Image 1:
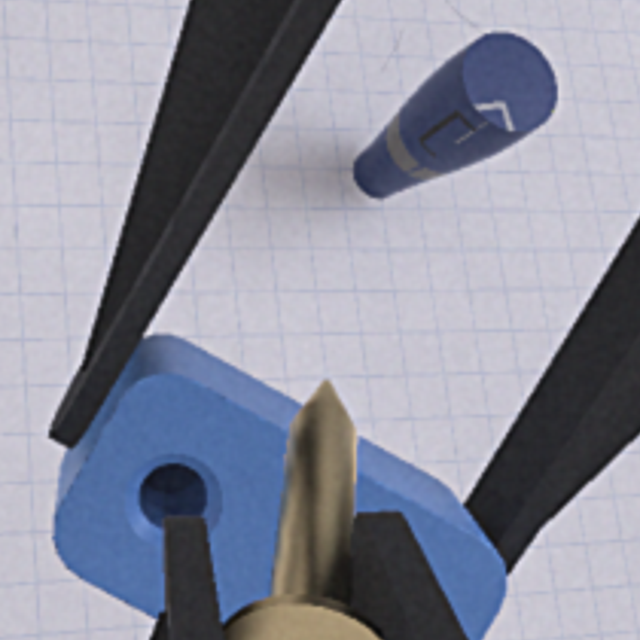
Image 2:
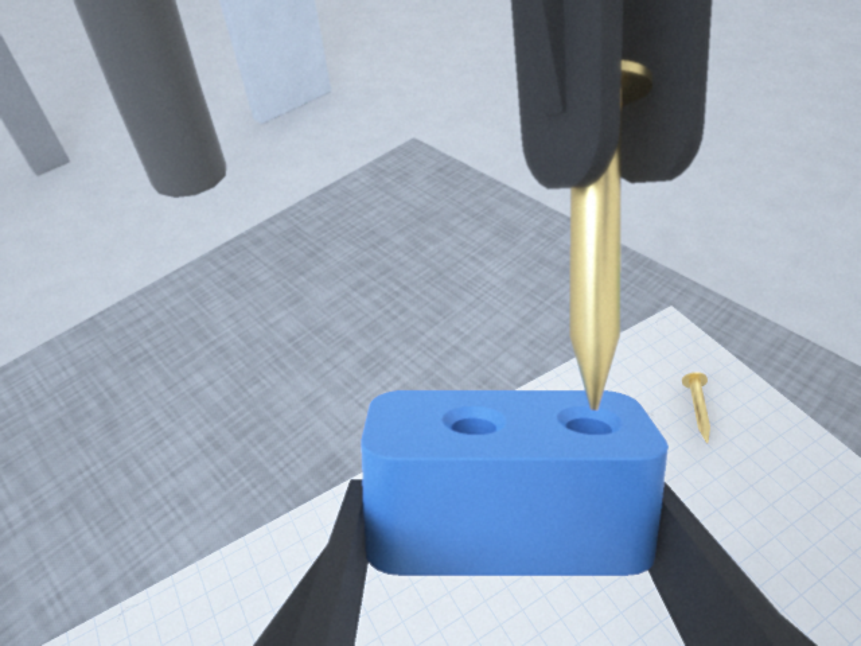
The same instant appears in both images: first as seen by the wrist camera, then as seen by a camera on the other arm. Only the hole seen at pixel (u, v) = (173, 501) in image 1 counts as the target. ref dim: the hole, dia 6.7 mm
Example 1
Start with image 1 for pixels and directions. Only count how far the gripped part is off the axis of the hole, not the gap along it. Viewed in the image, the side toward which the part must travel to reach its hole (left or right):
Left

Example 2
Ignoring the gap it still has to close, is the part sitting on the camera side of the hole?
Yes

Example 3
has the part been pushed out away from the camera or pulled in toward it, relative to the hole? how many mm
pulled in toward the camera, 9 mm

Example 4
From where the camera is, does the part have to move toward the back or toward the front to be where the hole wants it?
back

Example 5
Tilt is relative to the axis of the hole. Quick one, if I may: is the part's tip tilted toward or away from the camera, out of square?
Toward

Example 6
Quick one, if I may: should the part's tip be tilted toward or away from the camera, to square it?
Away

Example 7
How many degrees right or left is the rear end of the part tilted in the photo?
15° left.
